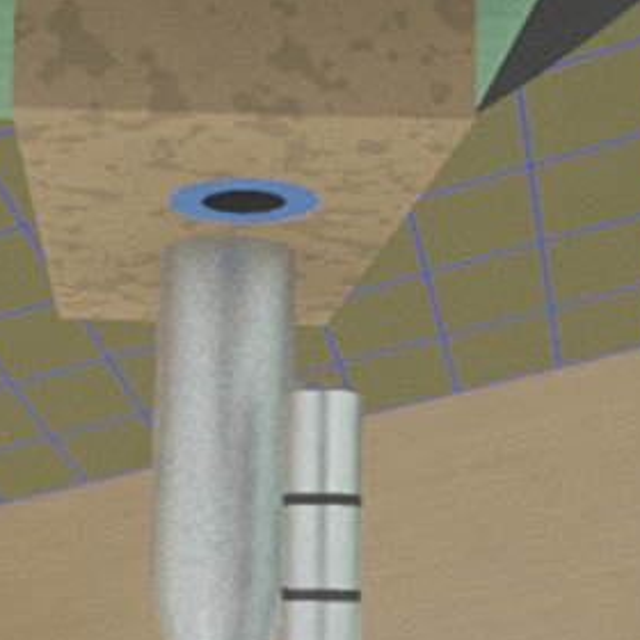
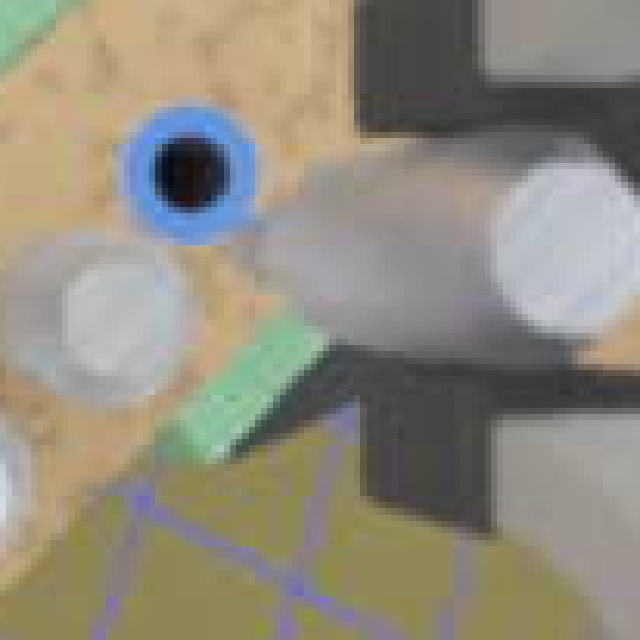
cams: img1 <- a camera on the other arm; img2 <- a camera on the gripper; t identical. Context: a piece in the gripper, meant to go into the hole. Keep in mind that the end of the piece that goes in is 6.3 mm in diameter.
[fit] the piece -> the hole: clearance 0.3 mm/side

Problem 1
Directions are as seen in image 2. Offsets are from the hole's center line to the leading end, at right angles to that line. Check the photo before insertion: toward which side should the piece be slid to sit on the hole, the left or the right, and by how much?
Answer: The left, 3.2 mm
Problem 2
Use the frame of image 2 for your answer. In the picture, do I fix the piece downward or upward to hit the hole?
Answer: Fix it upward in the picture.
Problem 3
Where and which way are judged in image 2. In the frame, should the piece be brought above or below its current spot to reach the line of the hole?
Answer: Above
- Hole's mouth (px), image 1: (243, 201)
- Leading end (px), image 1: (323, 384)
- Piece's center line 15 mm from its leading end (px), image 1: (321, 570)
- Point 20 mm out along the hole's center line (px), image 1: (239, 448)
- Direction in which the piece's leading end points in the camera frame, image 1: [0.02, -0.99, 0.10]
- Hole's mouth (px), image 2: (191, 173)
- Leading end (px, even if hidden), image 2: (263, 248)
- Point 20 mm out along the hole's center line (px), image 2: (238, 162)
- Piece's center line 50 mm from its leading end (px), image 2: (457, 248)
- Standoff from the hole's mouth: 1.44 cm
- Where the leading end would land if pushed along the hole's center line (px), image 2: (227, 249)
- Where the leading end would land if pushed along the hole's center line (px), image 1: (325, 211)
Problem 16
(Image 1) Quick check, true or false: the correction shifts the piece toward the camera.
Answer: True
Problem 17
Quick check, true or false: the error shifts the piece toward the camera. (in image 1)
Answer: False
